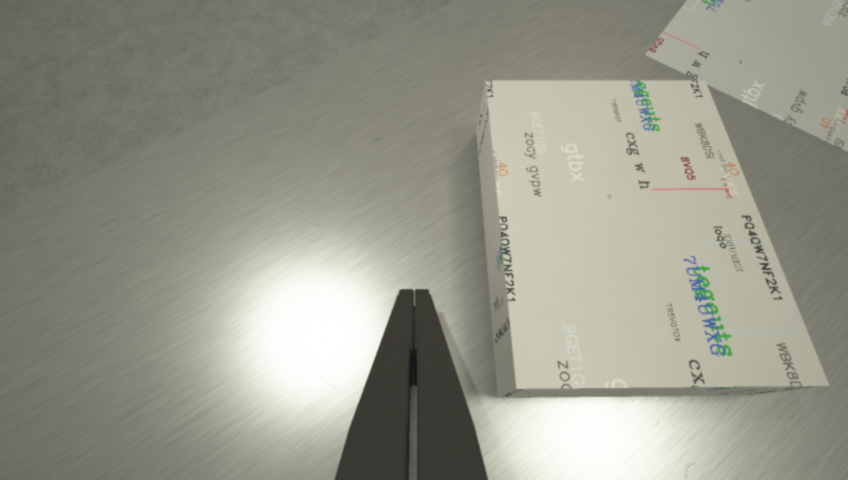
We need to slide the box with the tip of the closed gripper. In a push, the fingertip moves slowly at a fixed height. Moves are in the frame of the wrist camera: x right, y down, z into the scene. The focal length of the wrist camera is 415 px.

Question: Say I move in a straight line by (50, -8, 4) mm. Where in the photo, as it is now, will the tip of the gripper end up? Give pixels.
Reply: (552, 281)

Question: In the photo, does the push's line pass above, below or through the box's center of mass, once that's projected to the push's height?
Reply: Below it

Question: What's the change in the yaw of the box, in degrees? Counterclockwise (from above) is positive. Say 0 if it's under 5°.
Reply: 15
